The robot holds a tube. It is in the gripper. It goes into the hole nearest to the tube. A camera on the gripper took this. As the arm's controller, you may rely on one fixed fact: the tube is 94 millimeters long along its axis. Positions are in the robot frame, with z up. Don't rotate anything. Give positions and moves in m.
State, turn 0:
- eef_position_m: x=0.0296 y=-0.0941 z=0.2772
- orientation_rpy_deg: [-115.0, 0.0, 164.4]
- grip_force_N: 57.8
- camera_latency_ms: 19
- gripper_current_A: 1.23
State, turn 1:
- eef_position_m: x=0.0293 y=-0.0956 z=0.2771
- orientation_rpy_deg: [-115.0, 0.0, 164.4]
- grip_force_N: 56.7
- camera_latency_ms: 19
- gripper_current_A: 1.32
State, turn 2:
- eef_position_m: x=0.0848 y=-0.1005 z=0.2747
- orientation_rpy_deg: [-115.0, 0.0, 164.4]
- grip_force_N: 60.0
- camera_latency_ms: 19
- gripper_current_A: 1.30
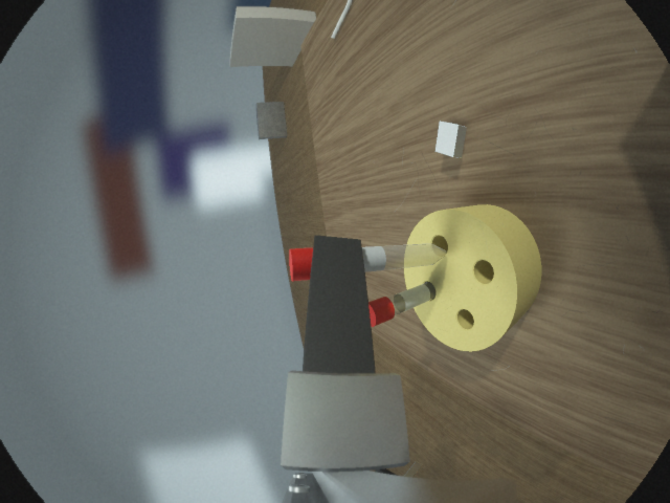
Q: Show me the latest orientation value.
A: [-115.0, 0.0, 164.4]

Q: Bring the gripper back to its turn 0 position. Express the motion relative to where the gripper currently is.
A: x=-0.0552 y=0.0064 z=0.0025

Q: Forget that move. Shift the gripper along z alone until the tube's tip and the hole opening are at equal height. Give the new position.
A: x=0.0848 y=-0.1005 z=0.2721
